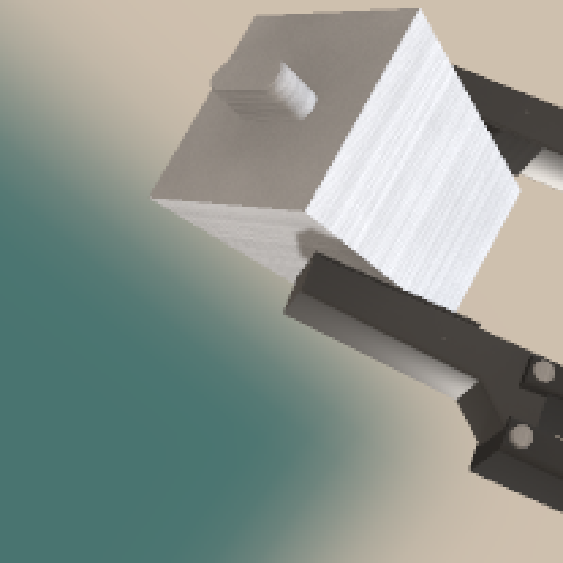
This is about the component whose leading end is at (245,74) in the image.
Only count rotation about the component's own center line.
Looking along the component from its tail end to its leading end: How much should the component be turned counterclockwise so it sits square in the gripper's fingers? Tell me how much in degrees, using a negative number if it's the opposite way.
-11

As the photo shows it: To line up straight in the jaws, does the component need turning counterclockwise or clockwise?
Counterclockwise
